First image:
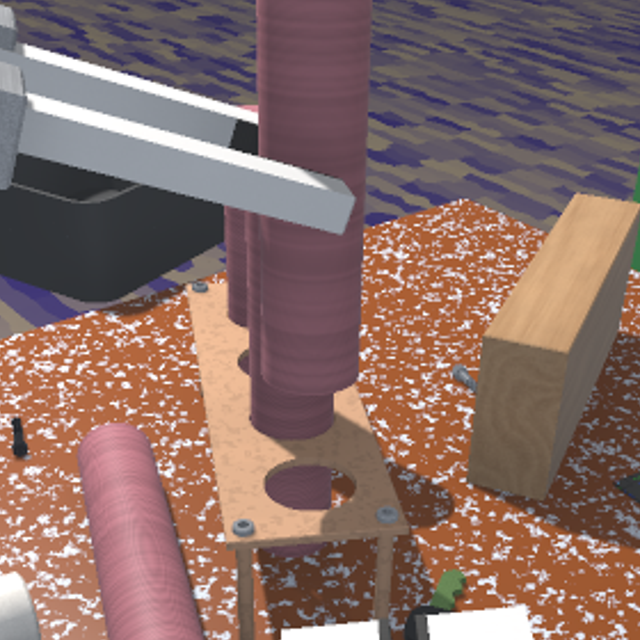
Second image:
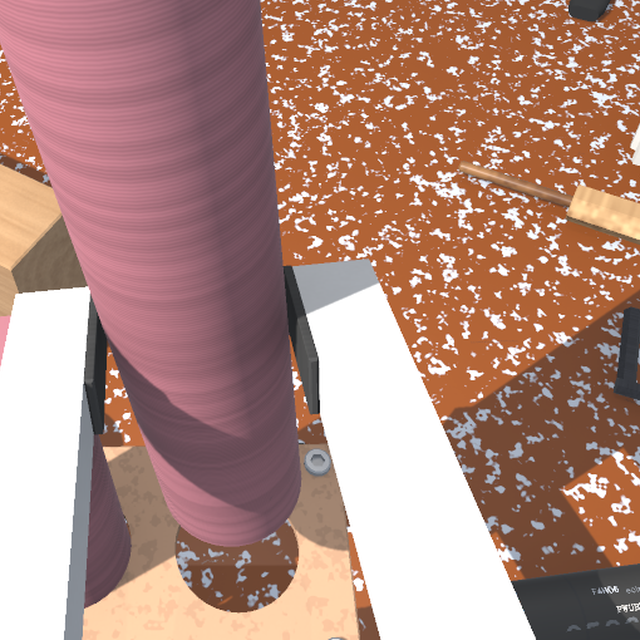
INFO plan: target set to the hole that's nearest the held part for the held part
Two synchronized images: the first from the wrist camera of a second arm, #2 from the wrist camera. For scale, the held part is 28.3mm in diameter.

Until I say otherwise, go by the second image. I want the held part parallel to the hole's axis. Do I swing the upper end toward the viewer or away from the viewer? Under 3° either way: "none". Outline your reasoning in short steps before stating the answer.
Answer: If it were straight, the held part would be seen about 24° from end-on
It's seen about 25° from end-on
Its upper end leans 25 - 24 = 1° away from the viewer, so its leading end points toward the viewer
So: none

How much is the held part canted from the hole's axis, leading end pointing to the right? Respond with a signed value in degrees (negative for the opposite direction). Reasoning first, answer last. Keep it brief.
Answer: Leading end at (230, 475)
50 mm back along its center line: (200, 339)
If it were straight, that would be at (221, 341)
The difference has a component of 19.9 px to the left
At about 6.23 px/mm, that's 19.9 / 6.23 = 3.2 mm
Its upper end leans asin(3.2 / 50) = 4° that way, so its leading end points to the right
So: 4
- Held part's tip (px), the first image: (310, 373)
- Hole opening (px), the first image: (310, 483)
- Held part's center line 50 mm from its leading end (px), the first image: (312, 204)
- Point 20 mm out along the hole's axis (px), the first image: (310, 429)
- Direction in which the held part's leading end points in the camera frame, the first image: [-0.03, 0.84, 0.54]
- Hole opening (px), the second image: (236, 546)
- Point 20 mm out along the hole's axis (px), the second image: (234, 512)
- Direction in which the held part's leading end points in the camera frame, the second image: [0.16, 0.68, 0.72]
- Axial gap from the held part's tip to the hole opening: 39.4 mm
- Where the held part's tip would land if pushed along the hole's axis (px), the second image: (236, 547)
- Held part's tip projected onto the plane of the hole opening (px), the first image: (309, 483)
